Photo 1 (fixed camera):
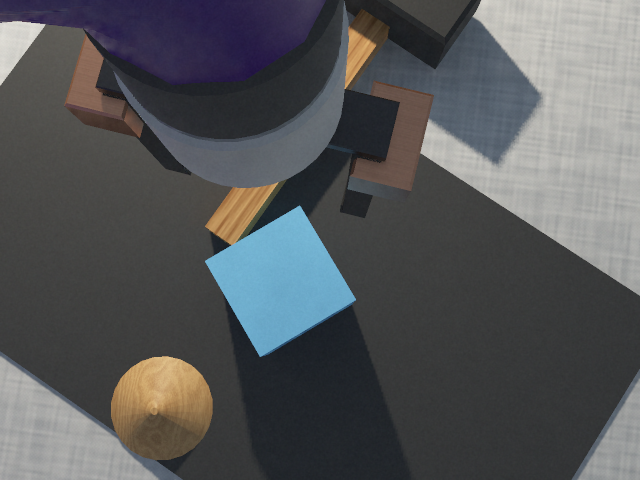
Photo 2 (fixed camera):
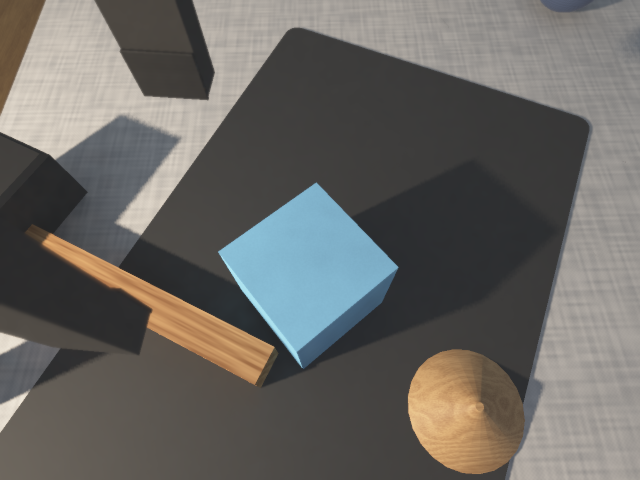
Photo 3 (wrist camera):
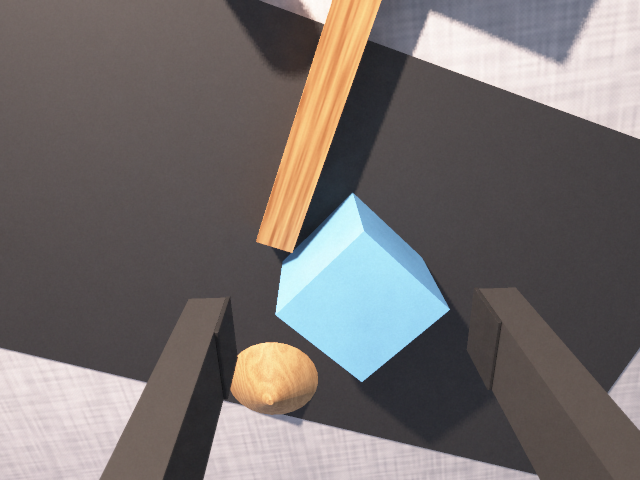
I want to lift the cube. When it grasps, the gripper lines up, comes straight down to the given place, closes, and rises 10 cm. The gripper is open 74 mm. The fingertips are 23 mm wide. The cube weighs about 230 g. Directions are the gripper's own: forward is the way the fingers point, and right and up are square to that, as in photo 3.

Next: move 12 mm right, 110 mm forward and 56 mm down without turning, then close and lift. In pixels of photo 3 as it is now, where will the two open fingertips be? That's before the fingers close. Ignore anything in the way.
[294, 302] and [420, 297]

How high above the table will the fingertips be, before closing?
33 mm

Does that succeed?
No.

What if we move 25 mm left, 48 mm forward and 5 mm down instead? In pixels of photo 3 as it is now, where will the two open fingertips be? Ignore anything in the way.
[194, 275] and [372, 268]

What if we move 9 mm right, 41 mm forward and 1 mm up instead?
[272, 266] and [458, 260]

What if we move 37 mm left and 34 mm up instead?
[91, 231] and [351, 222]

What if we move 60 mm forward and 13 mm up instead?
[253, 222] and [427, 216]
